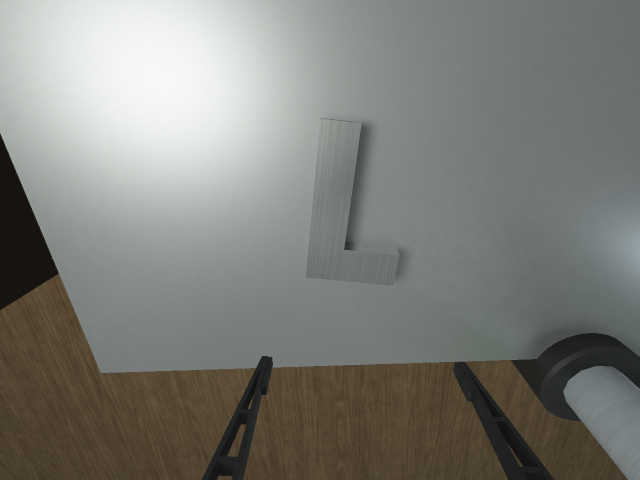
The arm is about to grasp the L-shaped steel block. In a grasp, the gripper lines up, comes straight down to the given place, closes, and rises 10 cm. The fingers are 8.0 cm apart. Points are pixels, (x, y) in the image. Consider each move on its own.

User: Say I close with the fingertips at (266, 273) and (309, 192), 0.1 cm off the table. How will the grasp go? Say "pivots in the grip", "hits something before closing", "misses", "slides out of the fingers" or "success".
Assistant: hits something before closing

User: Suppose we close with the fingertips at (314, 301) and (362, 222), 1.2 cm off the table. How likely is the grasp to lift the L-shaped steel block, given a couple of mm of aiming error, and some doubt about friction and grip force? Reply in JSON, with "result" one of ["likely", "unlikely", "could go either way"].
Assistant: {"result": "could go either way"}

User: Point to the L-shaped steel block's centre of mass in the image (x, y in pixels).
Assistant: (341, 221)

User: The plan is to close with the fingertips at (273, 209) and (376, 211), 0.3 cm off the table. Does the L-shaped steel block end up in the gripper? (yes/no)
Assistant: yes

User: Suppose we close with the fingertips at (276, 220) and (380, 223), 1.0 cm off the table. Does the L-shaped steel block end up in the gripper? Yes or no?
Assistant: Yes

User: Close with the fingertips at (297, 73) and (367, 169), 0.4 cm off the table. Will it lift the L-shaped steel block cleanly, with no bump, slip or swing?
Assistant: No.

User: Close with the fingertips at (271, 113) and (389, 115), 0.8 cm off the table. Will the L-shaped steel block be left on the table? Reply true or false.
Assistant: true

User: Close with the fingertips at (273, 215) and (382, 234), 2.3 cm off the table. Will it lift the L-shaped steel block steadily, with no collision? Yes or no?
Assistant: No

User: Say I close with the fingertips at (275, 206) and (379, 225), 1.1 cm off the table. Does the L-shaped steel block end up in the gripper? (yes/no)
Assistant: yes

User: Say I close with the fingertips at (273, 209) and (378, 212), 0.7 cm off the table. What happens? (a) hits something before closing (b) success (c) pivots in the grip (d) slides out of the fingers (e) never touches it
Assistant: b

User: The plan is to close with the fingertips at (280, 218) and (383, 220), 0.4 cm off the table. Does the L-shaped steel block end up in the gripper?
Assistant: Yes.

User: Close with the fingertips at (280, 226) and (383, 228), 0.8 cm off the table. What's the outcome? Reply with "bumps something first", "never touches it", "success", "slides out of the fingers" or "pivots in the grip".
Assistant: success
